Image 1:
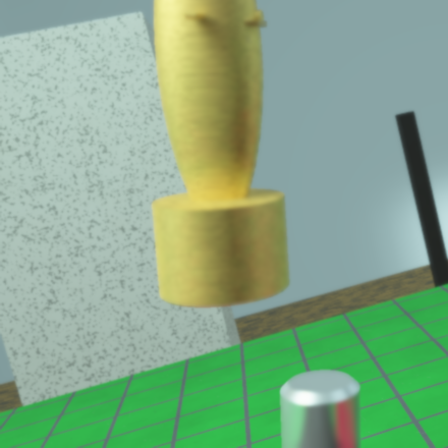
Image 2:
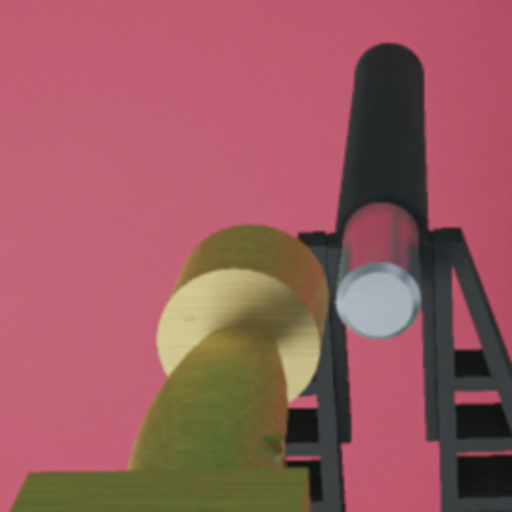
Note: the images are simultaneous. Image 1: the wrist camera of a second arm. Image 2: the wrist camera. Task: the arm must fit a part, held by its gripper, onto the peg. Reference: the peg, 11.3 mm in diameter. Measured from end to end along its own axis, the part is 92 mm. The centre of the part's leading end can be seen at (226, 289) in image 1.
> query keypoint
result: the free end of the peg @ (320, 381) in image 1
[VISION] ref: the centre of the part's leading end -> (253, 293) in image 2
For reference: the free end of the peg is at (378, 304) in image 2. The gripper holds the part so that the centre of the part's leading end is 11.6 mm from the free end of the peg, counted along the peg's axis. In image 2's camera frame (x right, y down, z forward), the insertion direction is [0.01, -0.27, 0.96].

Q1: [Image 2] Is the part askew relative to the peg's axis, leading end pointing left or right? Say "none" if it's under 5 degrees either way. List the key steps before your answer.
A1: Leading end at (253, 293)
30 mm back along its center line: (217, 413)
If it were straight, that would be at (225, 409)
The difference has a component of 6.6 px left
At about 9.51 px/mm, that's 6.6 / 9.51 = 0.7 mm
Its tail end leans asin(0.7 / 30) = 1° that way, so its leading end points right
Answer: none
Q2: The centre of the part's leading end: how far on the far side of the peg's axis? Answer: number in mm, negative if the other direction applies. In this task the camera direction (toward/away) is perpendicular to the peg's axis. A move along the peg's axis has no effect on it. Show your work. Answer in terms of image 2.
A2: Image 2: leading end at (253, 293), peg at (378, 304)
Image 1: leading end at (226, 289), peg at (320, 381)
Let g be the gap along the axis, d the offset away from image 2's camera, and s the offset to the right in image 2
s ≈ -16.1 mm
In image 2 it looks -0.7 mm out along the axis: 0.41 g + 0.91 d + 0.09 s = -0.7
In image 1 it looks 14.3 mm out along the axis: 0.93 g - 0.33 d - 0.12 s = 14.3
Solving: g = 11.7 mm, d = -4.5 mm
Answer: -4.5
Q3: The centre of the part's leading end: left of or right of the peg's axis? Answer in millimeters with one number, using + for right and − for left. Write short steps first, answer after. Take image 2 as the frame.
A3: Leading end at (253, 293), peg at (378, 304)
Gap along the axis ≈ 11.6 mm
Pushed straight on, it lands at (262, 257)
Its miss has a component of 121.8 px left
Scale that way ≈ 7.56 px/mm
Offset = 121.8 / 7.56 = 16.1 mm
Answer: -16.1
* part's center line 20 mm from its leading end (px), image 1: (216, 157)
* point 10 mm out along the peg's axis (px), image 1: (318, 314)
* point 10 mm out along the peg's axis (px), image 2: (376, 337)
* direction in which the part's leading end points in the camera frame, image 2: [0.04, -0.29, 0.96]
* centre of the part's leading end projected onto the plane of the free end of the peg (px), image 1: (229, 363)
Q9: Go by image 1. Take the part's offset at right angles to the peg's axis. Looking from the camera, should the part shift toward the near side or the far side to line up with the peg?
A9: Near side
